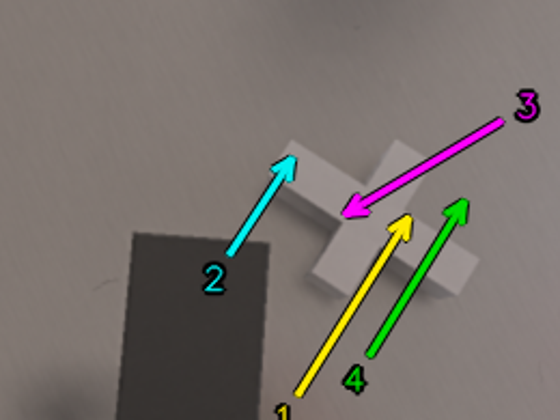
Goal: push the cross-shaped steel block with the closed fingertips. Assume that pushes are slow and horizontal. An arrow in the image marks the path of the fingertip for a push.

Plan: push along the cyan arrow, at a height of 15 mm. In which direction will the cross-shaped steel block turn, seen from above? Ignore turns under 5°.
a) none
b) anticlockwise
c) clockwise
c
